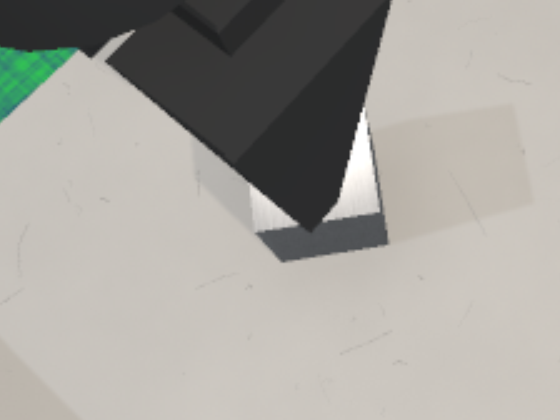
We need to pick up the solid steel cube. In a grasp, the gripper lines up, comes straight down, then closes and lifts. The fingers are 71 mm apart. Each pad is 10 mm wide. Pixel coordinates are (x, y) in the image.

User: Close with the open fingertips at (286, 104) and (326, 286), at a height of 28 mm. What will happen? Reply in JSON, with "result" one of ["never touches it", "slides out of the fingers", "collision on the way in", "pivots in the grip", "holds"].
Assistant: {"result": "holds"}
